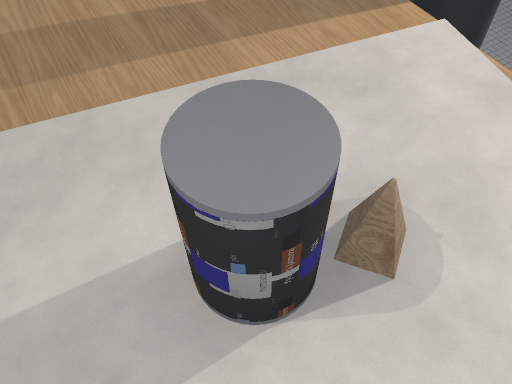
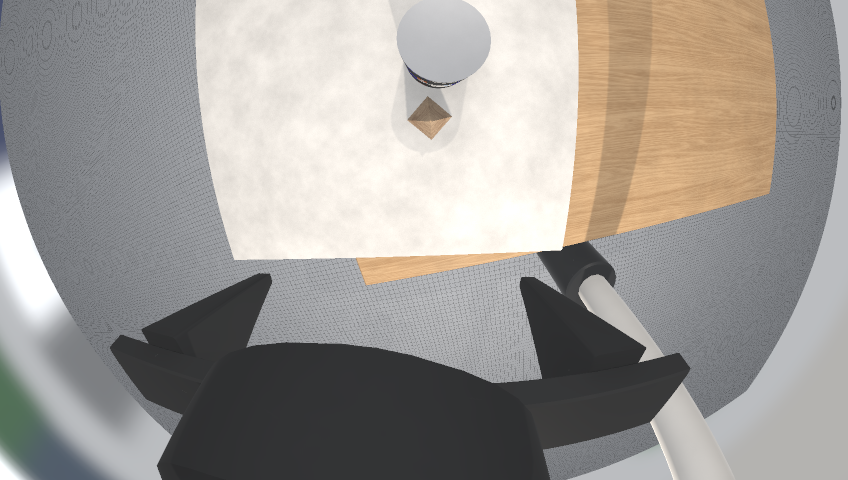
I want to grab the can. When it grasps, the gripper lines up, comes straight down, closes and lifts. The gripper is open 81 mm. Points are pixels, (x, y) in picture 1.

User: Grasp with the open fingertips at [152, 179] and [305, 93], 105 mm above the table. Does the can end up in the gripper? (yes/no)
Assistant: yes
